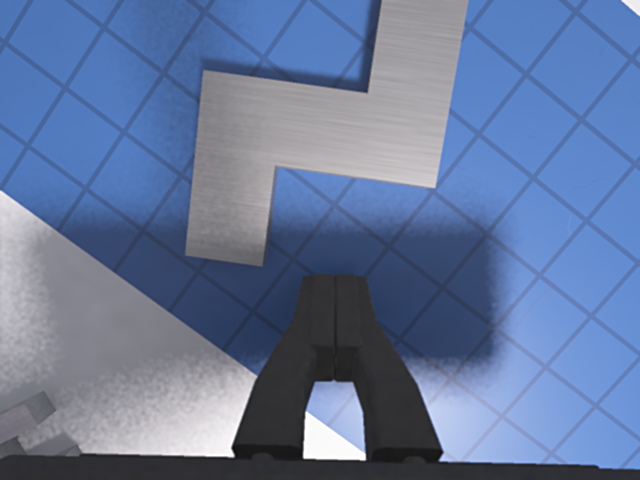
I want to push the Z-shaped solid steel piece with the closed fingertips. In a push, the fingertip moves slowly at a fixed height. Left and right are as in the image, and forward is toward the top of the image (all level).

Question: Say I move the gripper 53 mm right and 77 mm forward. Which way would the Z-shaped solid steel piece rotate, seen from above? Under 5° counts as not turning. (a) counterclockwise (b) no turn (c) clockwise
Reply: a
